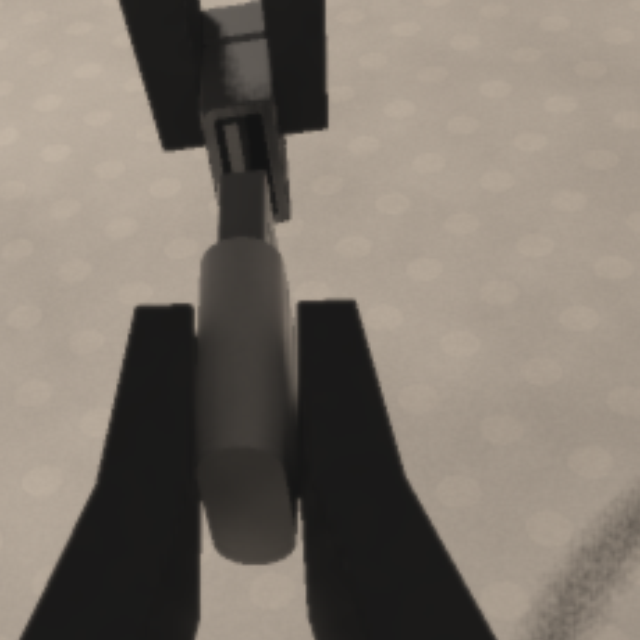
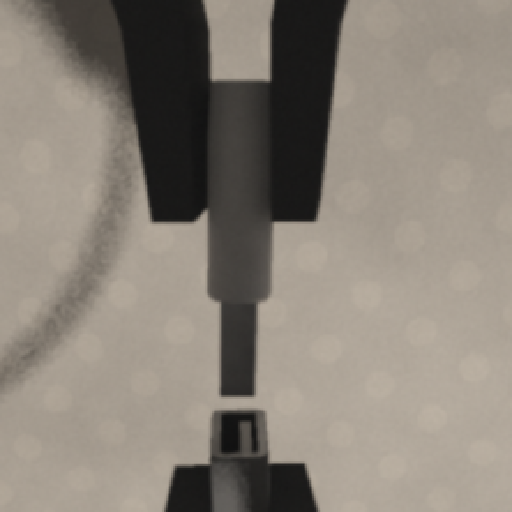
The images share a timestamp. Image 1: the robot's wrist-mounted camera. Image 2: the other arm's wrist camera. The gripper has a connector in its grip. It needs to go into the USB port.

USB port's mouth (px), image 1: [246, 168]
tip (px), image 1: [250, 217]
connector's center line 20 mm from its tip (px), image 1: [248, 364]
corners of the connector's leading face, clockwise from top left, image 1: [218, 172], [265, 167], [279, 259], [236, 263]
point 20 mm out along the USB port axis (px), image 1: [249, 287]
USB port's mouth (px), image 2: [238, 432]
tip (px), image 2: [237, 384]
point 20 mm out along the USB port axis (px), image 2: [235, 281]
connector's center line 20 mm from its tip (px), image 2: [240, 225]
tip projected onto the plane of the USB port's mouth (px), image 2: [238, 425]
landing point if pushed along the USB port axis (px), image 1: [249, 185]
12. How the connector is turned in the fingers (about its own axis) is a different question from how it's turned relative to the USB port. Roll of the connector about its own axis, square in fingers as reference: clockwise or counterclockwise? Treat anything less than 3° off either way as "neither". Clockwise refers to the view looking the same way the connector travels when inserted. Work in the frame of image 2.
counterclockwise
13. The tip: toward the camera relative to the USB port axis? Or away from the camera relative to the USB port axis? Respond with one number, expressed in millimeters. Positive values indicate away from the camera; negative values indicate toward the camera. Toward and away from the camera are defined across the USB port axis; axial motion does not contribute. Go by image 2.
+2.1
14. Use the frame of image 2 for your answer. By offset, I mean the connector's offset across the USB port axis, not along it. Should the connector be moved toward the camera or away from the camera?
toward the camera
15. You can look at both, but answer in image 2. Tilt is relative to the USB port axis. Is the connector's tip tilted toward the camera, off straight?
Yes.
